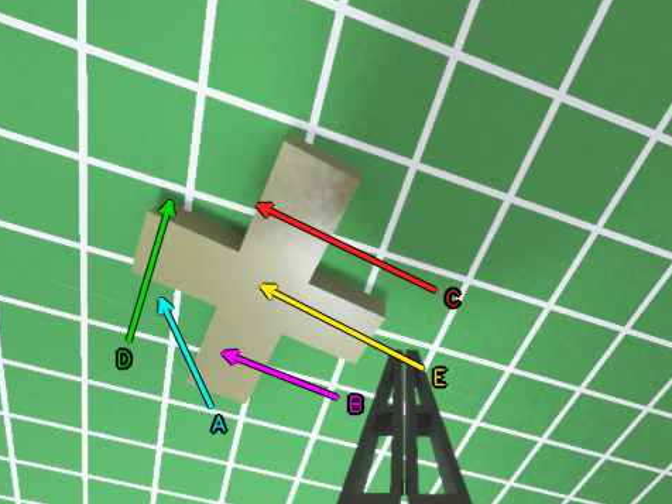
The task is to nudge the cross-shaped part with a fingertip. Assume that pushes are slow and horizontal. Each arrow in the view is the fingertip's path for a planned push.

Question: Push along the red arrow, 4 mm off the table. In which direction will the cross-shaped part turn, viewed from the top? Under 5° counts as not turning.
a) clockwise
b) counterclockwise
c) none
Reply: b
